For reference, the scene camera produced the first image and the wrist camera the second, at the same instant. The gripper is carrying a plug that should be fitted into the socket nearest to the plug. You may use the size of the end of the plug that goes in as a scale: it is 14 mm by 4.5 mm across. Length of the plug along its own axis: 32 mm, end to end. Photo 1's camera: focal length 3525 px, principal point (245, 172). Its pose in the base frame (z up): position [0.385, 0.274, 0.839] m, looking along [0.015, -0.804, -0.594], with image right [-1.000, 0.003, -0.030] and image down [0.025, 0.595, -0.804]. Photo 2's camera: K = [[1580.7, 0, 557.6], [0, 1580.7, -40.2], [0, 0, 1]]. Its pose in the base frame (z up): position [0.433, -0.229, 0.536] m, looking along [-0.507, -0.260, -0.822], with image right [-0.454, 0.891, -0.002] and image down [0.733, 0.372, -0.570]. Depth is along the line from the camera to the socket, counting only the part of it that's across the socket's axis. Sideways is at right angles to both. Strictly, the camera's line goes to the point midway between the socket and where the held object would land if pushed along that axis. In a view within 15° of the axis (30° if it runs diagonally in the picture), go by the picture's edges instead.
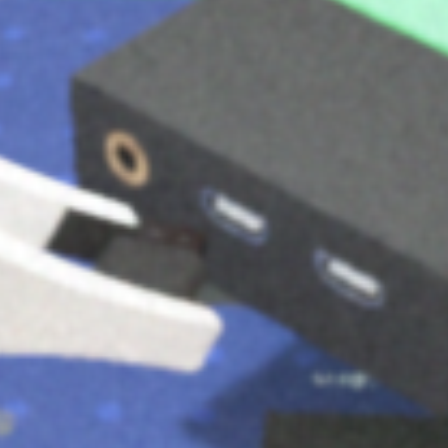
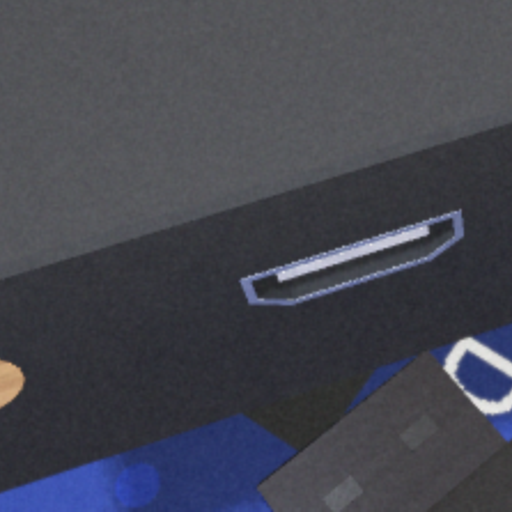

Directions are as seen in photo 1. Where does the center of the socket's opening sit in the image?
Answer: (235, 218)
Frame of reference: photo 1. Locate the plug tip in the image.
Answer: (178, 233)
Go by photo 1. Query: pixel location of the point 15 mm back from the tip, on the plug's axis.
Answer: (147, 278)
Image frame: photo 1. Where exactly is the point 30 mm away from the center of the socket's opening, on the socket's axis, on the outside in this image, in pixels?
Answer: (124, 291)
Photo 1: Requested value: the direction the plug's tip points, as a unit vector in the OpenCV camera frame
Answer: [0.37, -0.55, 0.75]
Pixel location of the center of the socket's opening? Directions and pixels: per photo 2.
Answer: (356, 263)
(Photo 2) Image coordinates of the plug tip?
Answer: (346, 426)
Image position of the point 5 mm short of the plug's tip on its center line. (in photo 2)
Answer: (391, 482)
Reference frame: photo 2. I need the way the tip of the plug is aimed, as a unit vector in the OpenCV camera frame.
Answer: [-0.66, -0.61, 0.44]
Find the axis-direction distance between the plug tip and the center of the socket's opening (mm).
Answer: 11.6 mm
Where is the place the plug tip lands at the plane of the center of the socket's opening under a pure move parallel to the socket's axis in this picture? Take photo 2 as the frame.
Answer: (303, 272)
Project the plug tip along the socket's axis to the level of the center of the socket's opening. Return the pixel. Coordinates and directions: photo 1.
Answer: (220, 205)
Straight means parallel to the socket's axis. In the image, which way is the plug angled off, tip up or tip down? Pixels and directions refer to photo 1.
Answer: Tip up
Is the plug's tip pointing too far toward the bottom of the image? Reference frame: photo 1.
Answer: No
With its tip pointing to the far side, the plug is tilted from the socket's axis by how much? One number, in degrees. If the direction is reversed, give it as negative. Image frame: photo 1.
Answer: +16
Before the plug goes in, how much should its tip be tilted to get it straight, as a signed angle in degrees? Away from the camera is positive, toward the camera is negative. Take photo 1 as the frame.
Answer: -16°
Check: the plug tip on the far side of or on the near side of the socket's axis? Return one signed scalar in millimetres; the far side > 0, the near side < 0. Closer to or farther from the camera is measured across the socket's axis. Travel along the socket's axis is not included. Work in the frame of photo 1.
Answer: +1.6
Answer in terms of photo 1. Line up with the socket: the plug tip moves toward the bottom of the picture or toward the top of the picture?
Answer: down
